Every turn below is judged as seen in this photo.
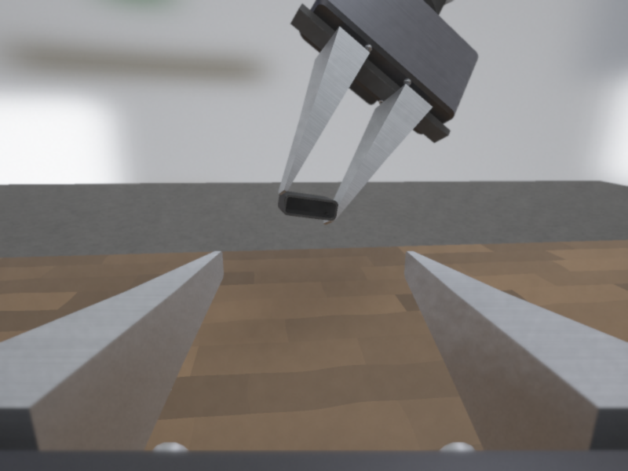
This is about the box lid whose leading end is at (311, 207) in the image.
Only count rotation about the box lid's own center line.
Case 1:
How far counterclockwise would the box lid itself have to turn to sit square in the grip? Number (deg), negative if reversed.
-26
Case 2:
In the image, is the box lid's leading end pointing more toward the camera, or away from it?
toward
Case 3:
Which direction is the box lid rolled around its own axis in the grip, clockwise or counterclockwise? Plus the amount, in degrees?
26° counterclockwise
